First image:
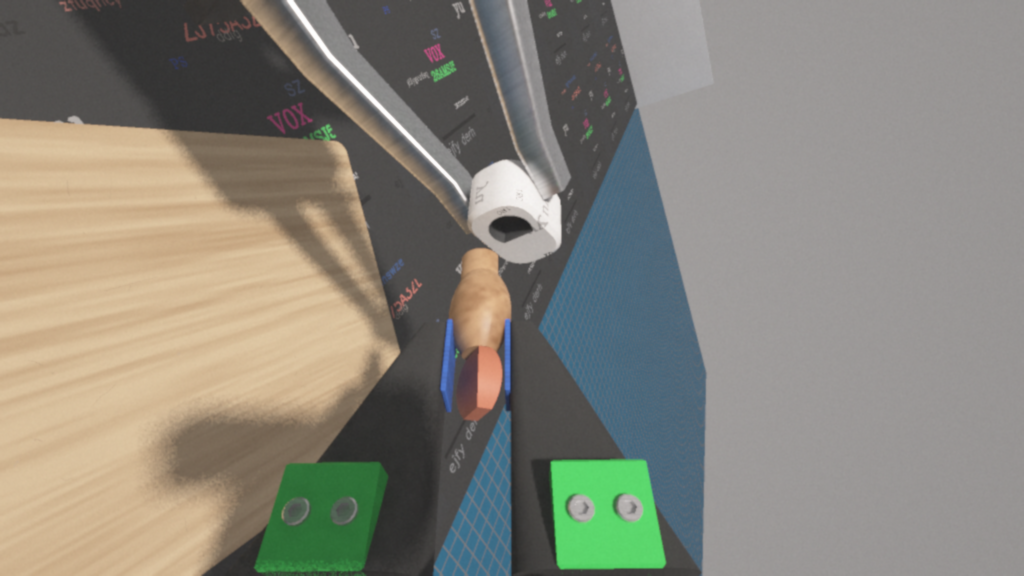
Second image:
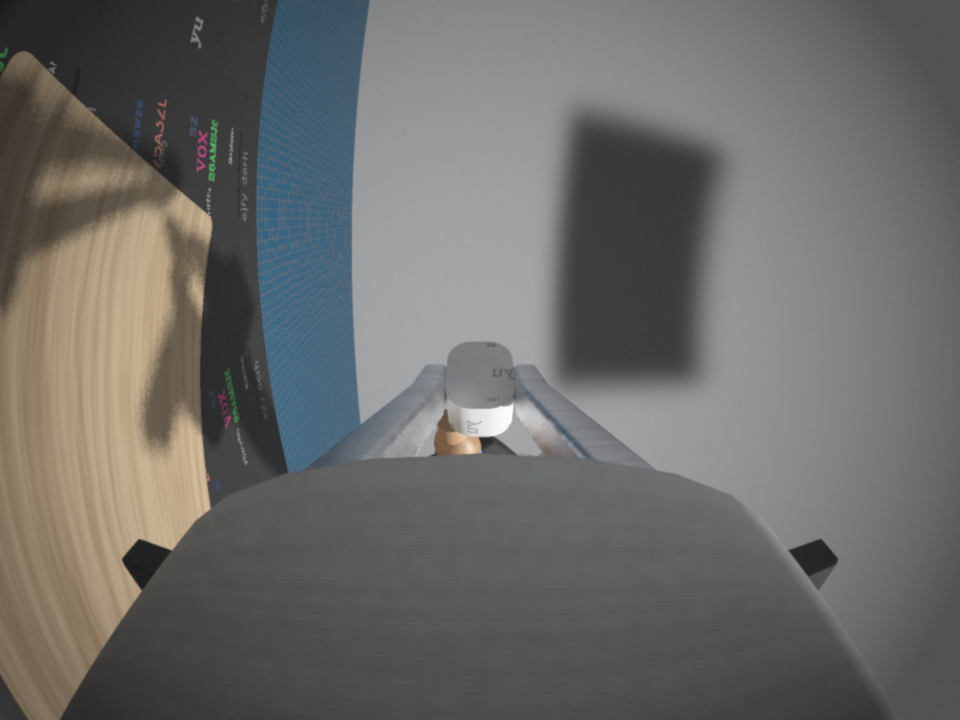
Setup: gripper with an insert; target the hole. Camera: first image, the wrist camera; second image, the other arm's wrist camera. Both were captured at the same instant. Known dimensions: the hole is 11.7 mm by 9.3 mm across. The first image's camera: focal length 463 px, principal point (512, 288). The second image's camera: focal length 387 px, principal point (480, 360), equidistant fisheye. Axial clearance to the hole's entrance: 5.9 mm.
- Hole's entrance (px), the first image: (510, 230)
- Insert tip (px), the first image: (481, 259)
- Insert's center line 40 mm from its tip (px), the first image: (477, 390)
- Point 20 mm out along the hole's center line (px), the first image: (507, 289)
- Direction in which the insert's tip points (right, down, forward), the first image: [-0.02, -0.82, 0.57]
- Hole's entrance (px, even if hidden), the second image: (482, 411)
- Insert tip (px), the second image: (451, 419)
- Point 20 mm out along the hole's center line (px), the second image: (481, 442)
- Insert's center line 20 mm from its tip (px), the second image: (457, 448)
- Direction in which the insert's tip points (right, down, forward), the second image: [-0.07, -0.69, -0.72]
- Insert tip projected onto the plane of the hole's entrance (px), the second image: (450, 409)
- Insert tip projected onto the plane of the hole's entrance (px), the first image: (482, 243)
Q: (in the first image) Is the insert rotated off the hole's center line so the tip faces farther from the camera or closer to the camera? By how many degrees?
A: Farther, 2°
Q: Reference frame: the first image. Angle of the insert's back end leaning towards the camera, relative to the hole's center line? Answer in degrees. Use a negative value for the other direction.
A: 2
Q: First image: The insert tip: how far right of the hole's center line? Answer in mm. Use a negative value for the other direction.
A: -7.8
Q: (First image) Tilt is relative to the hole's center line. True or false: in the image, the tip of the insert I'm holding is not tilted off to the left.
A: False
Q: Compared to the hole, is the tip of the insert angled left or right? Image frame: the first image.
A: Left.
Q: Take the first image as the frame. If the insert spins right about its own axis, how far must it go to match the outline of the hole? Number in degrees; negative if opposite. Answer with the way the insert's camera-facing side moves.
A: 29
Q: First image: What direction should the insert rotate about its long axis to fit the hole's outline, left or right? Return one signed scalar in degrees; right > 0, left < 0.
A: 29
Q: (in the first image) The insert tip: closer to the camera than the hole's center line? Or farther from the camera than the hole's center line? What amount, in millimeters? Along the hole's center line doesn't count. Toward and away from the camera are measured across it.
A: Farther, 7.3 mm
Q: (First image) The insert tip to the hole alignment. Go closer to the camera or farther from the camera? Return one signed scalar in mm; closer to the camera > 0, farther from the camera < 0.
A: 7.3
